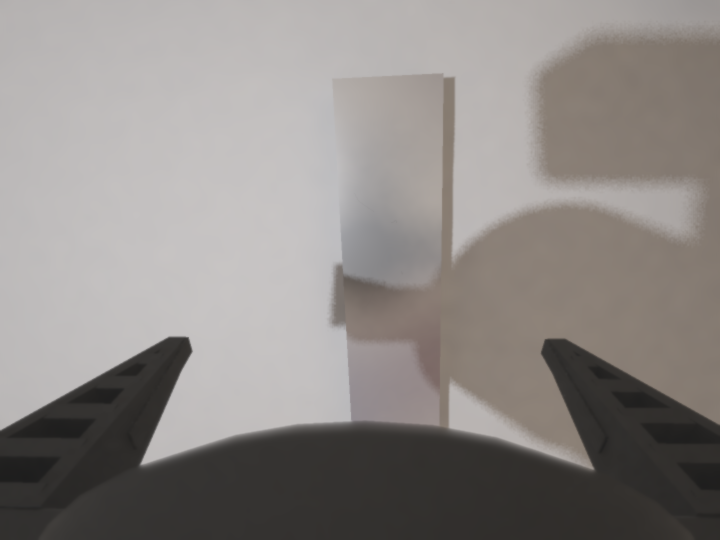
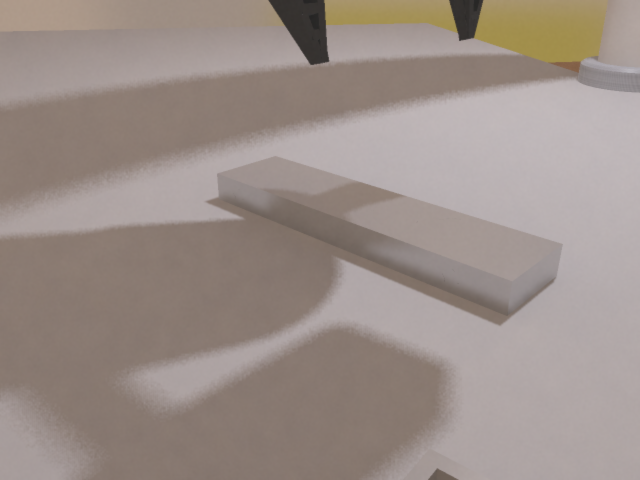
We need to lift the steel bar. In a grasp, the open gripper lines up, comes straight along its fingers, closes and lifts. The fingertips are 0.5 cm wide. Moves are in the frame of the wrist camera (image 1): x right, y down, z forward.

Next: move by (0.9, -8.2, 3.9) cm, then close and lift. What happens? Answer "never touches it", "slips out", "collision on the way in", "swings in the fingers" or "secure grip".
never touches it

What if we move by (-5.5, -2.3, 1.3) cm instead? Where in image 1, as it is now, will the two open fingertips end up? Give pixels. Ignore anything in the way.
(18, 255) and (324, 256)

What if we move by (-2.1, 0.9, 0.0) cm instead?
(107, 378) and (458, 380)

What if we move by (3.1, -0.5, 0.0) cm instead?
(315, 324) and (668, 326)

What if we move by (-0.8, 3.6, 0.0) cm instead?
(159, 486) and (510, 489)
